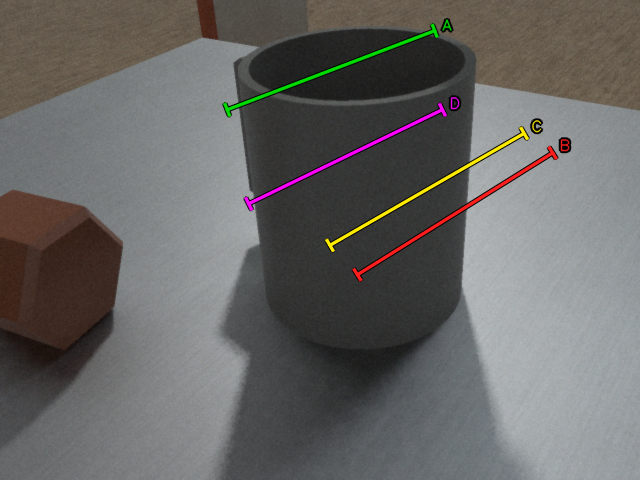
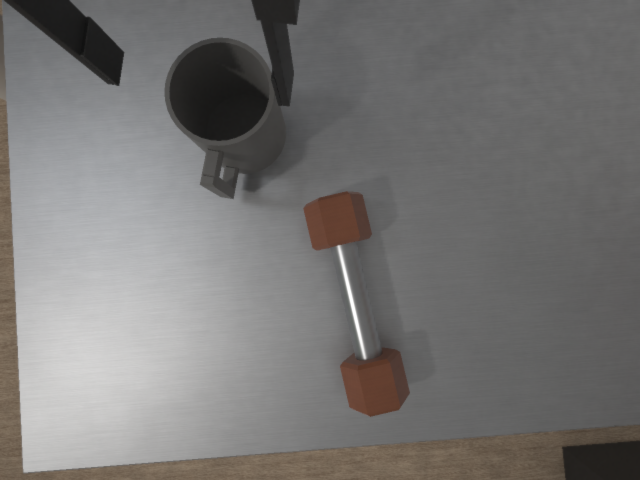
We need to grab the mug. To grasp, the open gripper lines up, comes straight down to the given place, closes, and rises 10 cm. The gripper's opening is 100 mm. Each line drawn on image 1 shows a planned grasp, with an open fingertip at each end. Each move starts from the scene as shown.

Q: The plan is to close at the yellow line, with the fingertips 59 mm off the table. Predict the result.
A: It slips out as the fingers close.

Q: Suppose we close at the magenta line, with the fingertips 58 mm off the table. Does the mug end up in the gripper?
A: Yes.
